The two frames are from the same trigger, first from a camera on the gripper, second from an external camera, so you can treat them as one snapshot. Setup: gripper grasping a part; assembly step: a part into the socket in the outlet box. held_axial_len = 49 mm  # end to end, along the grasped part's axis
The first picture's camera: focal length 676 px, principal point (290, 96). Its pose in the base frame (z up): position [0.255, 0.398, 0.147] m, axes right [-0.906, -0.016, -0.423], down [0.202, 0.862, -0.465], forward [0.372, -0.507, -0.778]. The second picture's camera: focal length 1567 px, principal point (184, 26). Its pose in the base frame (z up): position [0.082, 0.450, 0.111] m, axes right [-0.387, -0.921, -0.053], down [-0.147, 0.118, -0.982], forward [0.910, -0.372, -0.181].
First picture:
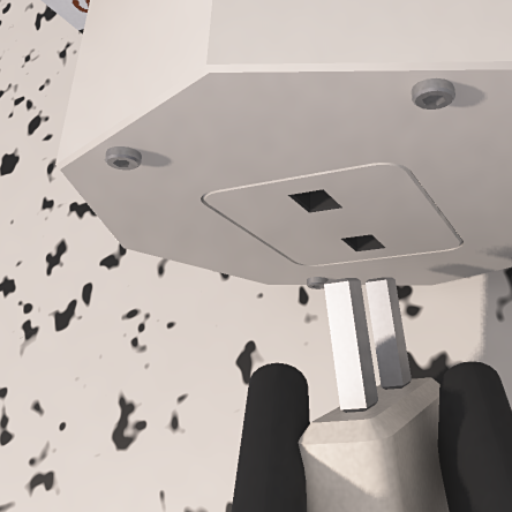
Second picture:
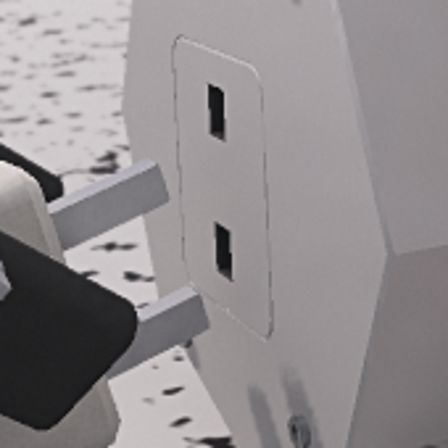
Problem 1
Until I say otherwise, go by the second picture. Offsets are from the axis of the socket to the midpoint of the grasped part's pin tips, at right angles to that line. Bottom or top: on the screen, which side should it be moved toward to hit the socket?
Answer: top
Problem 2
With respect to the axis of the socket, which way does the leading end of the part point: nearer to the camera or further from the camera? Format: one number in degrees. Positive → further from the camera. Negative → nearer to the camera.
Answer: -3
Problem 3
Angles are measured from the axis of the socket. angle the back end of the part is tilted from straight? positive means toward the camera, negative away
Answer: -3°
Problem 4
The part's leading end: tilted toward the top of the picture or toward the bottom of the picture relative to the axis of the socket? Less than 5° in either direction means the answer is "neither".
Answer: up
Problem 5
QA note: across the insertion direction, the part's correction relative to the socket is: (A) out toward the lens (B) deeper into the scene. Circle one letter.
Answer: A
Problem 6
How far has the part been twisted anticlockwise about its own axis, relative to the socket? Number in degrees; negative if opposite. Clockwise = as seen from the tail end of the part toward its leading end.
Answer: -1
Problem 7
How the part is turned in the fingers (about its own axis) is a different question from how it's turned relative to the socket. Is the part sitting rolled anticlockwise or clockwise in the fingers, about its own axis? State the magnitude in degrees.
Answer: anticlockwise, 20°
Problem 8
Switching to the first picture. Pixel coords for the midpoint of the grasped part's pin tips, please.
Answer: (362, 278)
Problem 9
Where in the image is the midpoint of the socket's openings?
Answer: (341, 224)
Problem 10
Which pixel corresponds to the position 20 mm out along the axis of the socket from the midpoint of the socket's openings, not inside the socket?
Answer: (344, 348)
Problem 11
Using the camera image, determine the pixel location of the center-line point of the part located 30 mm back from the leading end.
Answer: (391, 472)
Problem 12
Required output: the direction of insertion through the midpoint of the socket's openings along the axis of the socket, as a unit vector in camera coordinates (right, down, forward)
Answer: [0.02, -0.86, 0.51]
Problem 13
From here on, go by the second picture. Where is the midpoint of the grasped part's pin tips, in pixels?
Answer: (181, 243)
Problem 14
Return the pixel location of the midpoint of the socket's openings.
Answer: (220, 182)
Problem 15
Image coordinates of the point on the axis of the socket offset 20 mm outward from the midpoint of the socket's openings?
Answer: (96, 203)
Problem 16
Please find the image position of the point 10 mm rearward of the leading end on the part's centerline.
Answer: (123, 271)
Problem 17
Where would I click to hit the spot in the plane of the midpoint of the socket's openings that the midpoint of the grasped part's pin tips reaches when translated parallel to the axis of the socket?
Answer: (224, 235)
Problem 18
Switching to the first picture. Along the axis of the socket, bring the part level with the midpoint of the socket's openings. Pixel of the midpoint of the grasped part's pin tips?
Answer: (361, 238)
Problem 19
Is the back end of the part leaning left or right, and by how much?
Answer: Right, 7°
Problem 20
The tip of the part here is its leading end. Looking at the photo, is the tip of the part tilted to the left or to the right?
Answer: To the left.
